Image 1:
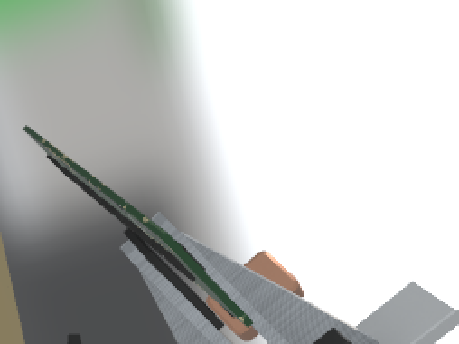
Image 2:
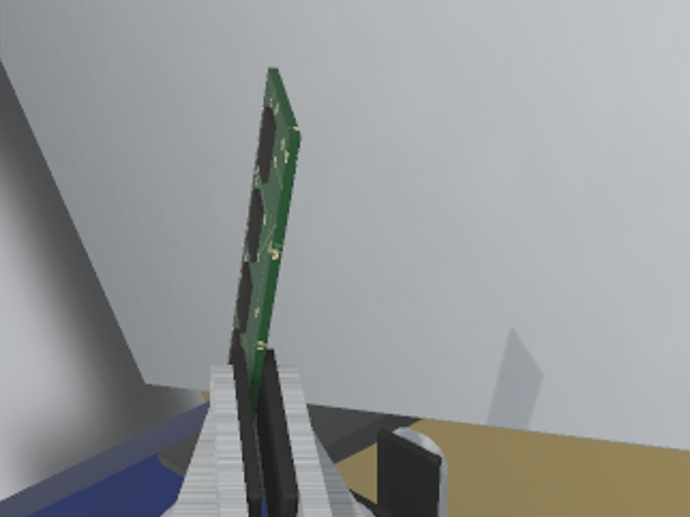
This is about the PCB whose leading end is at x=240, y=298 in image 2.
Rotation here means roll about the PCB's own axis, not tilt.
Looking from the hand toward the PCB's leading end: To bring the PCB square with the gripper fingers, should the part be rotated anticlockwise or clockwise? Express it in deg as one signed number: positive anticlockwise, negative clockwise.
+4
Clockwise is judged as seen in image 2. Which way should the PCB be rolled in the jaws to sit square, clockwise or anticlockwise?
Anticlockwise
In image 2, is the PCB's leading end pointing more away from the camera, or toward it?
Away
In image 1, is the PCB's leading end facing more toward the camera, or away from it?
Toward
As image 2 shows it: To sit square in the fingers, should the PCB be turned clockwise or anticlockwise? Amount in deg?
Anticlockwise, 4°
